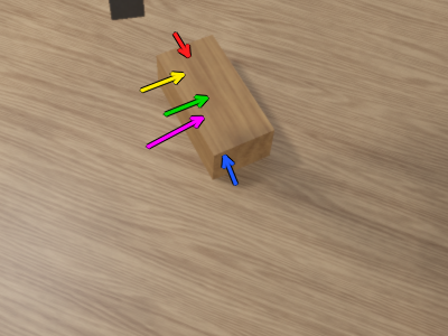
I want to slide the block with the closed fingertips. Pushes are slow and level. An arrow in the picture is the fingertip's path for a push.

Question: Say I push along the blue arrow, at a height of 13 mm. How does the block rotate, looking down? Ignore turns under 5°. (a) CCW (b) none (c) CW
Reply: b
